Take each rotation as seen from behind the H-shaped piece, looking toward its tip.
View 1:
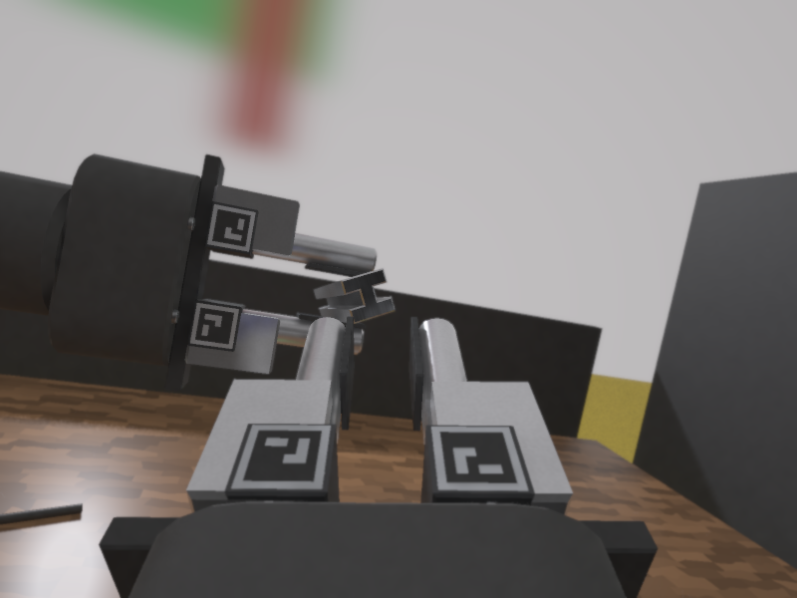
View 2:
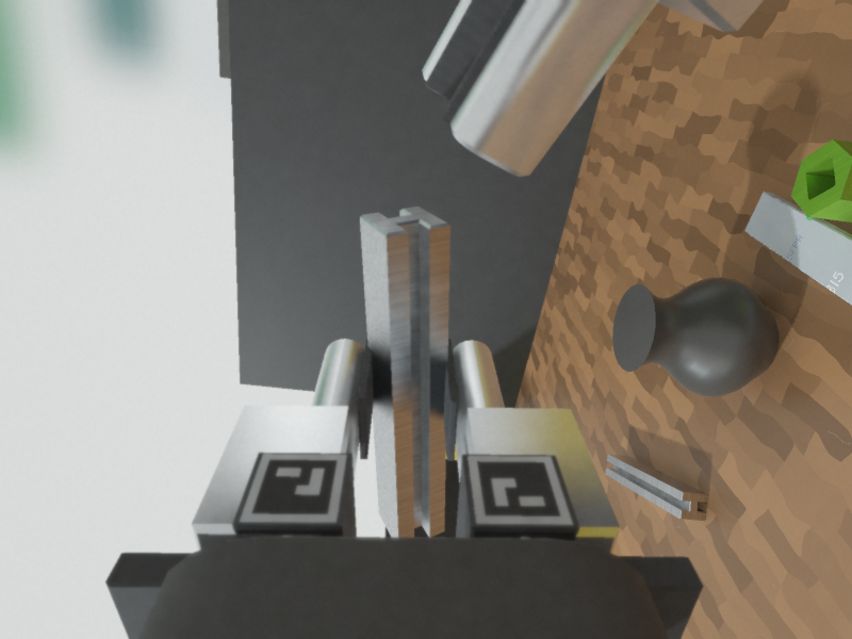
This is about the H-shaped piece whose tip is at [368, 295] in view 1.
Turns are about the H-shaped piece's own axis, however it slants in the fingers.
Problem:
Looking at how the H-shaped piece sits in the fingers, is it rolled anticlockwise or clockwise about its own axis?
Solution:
clockwise
